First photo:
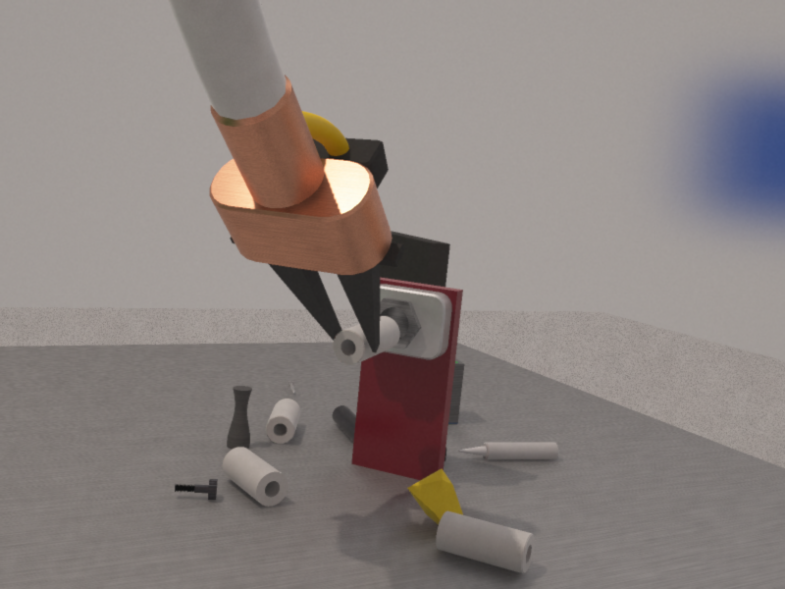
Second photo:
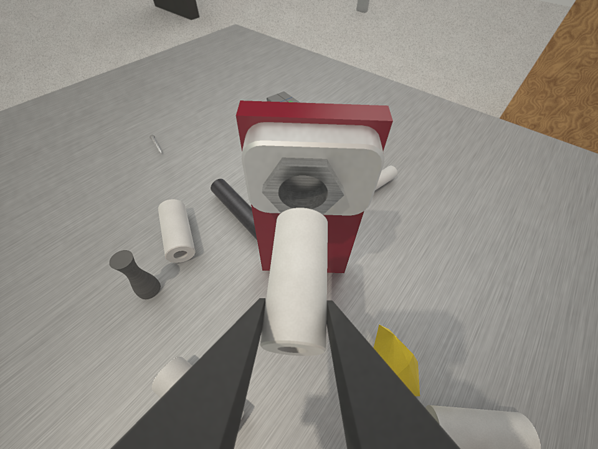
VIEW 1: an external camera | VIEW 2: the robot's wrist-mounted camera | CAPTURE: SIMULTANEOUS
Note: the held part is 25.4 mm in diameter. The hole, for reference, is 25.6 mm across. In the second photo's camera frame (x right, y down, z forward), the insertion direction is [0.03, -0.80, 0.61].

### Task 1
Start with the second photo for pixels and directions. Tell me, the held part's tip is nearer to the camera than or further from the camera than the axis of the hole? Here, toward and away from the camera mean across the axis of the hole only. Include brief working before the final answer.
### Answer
The second photo: leading end at (302, 223), hole at (303, 193)
The first photo: leading end at (384, 332), hole at (393, 323)
Let g be the gap along the axis, d the offset away from the second photo's camera, and s the offset to the right in the second photo
s ≈ -0.1 mm
In the second photo it looks 14.5 mm out along the axis: 0.73 g + 0.69 d = 14.5
In the first photo it looks 4.5 mm across the axis (down is positive): 0.92 d + 0.4 s = 4.5
Solving: g = 15.2 mm, d = 4.9 mm
Answer: Further
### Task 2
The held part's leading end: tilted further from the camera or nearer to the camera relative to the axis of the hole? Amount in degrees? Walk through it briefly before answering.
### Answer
If it were straight, the held part would be seen about 53° from end-on
It's seen about 56° from end-on
Its rear end leans 56 - 53 = 3° further from the camera, so its leading end points nearer to the camera
Answer: Nearer, 3 degrees
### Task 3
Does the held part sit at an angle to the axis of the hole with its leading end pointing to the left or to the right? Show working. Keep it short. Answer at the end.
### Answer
Leading end at (302, 223)
50 mm back along its center line: (294, 327)
If it were straight, that would be at (299, 325)
The difference has a component of 5.1 px to the left
At about 2.54 px/mm, that's 5.1 / 2.54 = 2.0 mm
Its rear end leans asin(2.0 / 50) = 2° that way, so its leading end points to the right
Answer: Right
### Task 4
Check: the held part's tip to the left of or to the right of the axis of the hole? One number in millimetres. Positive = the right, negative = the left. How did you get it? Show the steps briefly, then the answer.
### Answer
Leading end at (302, 223), hole at (303, 193)
Gap along the axis ≈ 15.3 mm
Pushed straight in, it lands at (302, 200)
Its miss has a component of 0.2 px to the left
Scale that way ≈ 1.92 px/mm
Offset = 0.2 / 1.92 = 0.1 mm
Answer: -0.1
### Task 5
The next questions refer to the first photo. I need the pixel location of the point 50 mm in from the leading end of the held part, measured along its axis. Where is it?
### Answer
(353, 345)
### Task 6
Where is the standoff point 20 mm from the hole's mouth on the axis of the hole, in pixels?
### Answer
(382, 326)
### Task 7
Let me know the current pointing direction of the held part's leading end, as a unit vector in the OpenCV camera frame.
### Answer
[0.43, -0.14, 0.89]
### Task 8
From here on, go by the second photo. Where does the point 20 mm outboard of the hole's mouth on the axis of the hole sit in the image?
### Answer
(302, 224)
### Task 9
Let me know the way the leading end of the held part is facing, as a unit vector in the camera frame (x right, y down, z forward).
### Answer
[0.07, -0.83, 0.56]
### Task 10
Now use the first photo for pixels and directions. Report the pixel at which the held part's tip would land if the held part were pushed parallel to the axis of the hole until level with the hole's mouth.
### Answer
(392, 330)
